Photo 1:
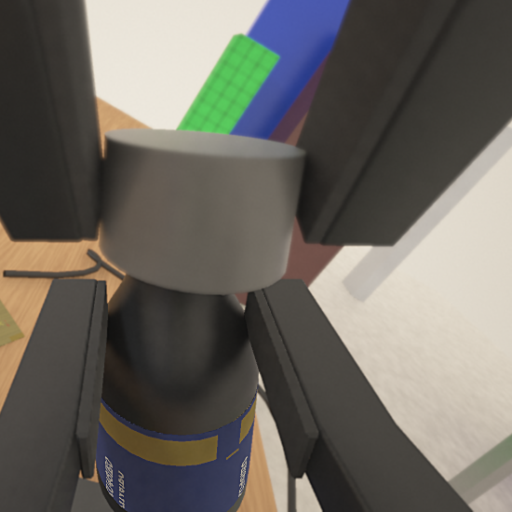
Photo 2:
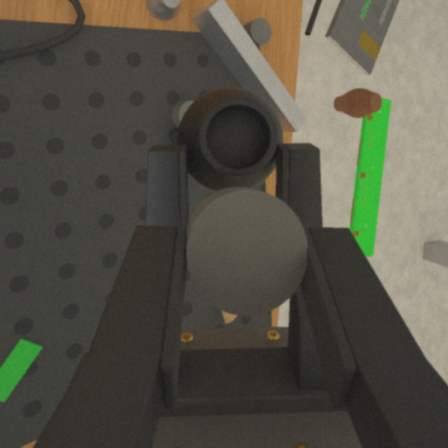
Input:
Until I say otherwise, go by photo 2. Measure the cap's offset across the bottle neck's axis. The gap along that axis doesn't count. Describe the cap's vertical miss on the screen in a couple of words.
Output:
Too far down
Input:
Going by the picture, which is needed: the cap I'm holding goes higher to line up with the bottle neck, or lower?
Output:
higher
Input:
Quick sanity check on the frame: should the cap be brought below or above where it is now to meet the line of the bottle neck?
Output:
Above
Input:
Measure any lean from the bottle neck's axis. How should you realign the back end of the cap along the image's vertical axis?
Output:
Tilt it down
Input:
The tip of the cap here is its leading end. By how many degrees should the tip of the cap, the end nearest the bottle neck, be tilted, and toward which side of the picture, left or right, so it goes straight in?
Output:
4° to the right
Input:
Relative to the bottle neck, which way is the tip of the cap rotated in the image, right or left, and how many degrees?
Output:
Left, 4 degrees
